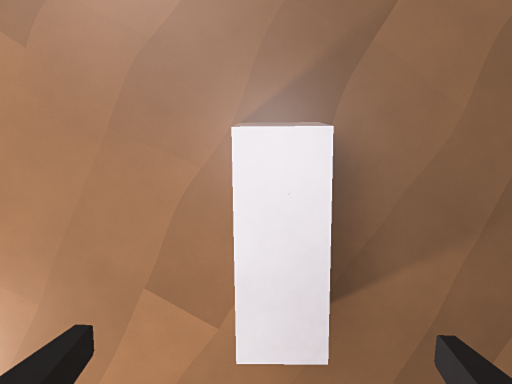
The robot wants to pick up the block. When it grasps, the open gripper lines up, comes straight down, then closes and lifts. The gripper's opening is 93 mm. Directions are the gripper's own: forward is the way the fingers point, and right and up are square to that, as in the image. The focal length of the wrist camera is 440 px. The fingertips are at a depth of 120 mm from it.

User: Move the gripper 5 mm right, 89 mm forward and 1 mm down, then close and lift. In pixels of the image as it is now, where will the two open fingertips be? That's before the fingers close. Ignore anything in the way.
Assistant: [178, 244] and [375, 249]

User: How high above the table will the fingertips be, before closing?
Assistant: 47 mm

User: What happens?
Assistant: It's held firmly, and lifts cleanly.

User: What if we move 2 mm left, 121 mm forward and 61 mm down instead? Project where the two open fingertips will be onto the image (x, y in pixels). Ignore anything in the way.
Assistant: [177, 328] and [341, 333]

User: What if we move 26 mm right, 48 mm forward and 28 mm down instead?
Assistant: [210, 343] and [450, 350]
